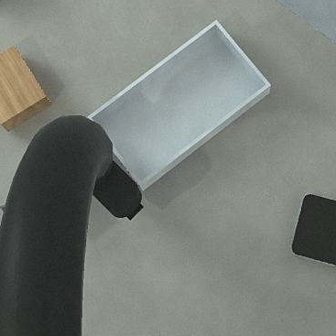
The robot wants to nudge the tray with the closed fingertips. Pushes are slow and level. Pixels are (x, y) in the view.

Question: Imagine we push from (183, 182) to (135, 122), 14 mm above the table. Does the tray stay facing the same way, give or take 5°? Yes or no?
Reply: No
